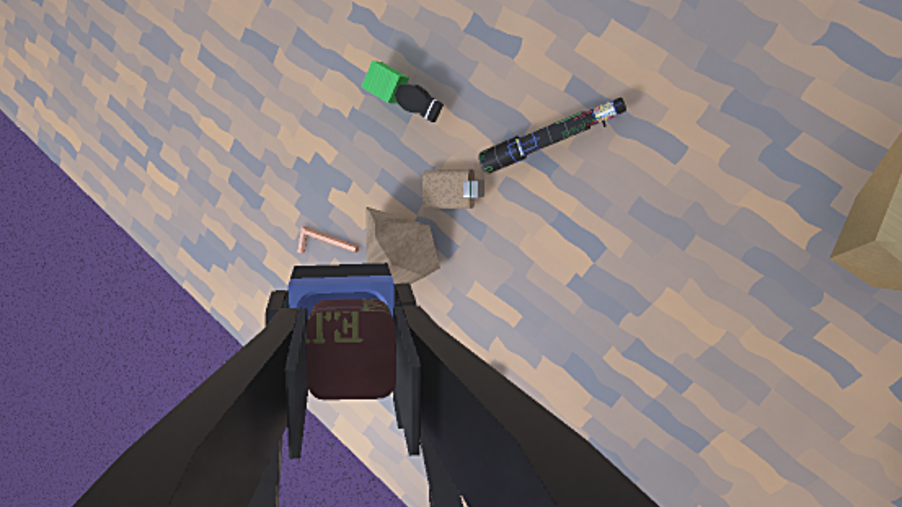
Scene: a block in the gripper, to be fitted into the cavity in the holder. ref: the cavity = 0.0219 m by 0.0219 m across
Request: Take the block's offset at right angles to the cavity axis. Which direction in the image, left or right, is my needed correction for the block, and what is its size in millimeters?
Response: Left, 2.0 mm

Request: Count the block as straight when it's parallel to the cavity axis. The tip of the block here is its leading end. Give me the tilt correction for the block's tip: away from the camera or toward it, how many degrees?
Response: Toward the camera, 8°

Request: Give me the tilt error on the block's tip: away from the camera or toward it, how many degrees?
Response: Away from the camera, 8°

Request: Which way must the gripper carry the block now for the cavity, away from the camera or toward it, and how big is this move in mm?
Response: Away from the camera, 2.6 mm.

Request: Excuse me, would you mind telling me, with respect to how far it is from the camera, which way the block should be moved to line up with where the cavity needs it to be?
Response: Farther from the camera

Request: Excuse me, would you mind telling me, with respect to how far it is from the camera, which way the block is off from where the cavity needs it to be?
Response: Too near the camera
